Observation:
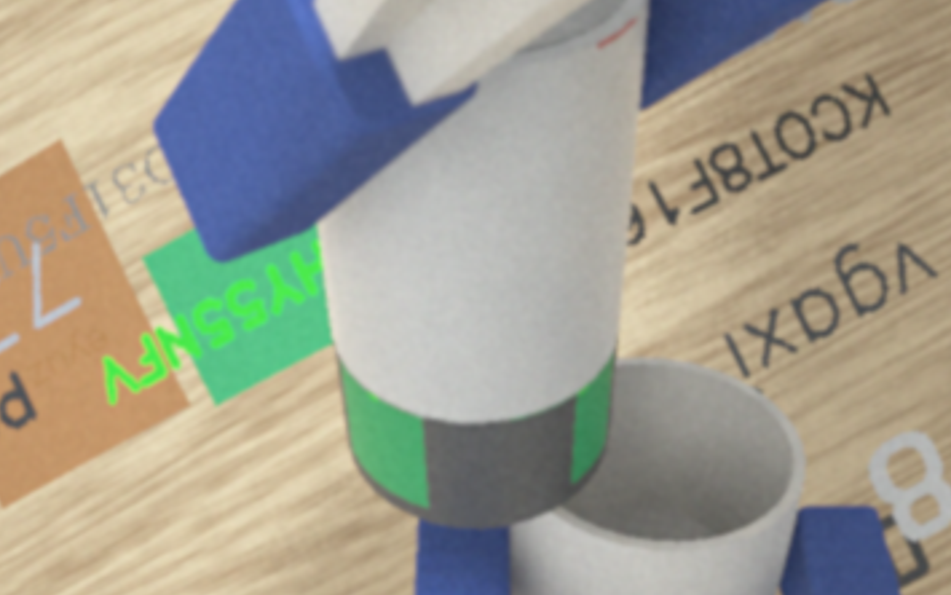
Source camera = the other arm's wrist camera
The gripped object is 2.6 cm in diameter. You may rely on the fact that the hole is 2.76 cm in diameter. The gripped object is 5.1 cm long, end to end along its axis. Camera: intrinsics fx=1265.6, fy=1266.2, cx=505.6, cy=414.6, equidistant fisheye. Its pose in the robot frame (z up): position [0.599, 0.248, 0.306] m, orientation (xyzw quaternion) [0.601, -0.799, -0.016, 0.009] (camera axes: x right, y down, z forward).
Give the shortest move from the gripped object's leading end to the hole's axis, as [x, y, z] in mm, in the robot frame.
[-5.5, -17.4, -0.3]

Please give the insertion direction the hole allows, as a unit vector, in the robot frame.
[-0.76, 0.25, -0.60]

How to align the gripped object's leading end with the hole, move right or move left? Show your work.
Tip at [478, 425], hole at [659, 445]
Gap along the axis ≈ 2.1 mm
Pushed straight in, it lands at [477, 441]
Its miss has a component of 181.3 px left
Scale that way ≈ 9.99 px/mm
Offset = 181.3 / 9.99 = 18.1 mm
Answer: right

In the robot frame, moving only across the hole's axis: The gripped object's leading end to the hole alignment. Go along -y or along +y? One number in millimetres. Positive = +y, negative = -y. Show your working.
Move right ≈ 18.2 mm, along [-0.35, -0.94, 0.05]
Move farther from the camera ≈ 1.5 mm, along [0.55, -0.24, -0.80]
y: 18.2 × -0.94 + 1.5 × -0.24 = -17.5 mm
Answer: -17.5

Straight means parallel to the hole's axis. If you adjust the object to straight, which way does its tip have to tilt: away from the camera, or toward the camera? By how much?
Toward the camera, 10 degrees

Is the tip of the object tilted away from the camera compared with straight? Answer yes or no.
yes

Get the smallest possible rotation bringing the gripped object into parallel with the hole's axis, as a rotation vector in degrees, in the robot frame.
[4, 9, -1]
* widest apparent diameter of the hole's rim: 273 px
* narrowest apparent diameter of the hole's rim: 175 px
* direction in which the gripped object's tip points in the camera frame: [0.00, 0.66, 0.75]
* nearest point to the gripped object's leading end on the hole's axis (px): [661, 429]
